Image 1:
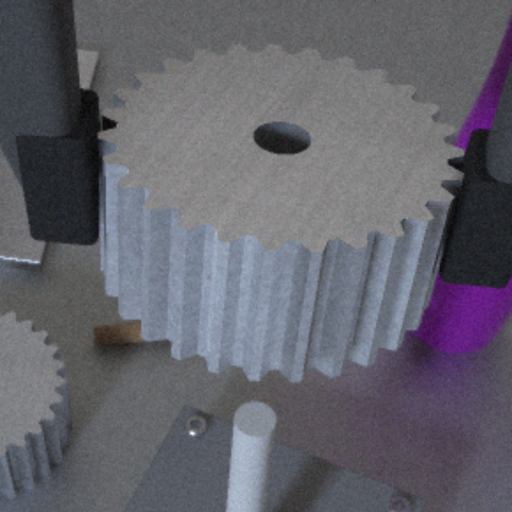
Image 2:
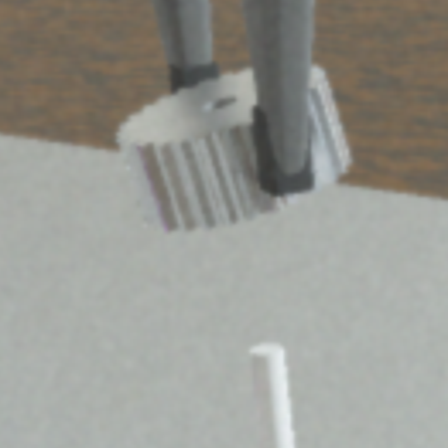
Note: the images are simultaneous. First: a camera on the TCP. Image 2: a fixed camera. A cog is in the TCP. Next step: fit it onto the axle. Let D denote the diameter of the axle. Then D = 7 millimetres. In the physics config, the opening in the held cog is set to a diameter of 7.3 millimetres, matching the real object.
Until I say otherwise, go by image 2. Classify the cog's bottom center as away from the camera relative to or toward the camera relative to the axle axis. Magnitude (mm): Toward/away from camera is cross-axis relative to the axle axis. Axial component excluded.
Toward, 1.0 mm
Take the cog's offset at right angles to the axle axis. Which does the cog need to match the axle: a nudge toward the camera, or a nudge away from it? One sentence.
It needs a nudge away from the camera.
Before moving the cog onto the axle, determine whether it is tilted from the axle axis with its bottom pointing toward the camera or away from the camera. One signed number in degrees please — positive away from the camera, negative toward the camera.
3
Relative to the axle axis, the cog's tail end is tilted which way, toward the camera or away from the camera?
Toward
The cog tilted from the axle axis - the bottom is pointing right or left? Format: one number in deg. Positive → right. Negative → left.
11
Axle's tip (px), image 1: x=255, y=419
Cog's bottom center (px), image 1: x=266, y=267
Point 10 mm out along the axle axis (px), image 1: x=259, y=383
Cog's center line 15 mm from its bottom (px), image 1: x=278, y=171
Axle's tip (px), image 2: x=266, y=349
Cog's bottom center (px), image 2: x=247, y=188
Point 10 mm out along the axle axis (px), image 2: x=261, y=304
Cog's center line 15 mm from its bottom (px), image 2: x=226, y=124
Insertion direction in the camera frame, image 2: [0.10, 0.98, 0.19]
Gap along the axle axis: 36.0 mm
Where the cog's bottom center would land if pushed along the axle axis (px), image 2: x=264, y=350
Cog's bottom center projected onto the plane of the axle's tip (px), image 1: x=250, y=415
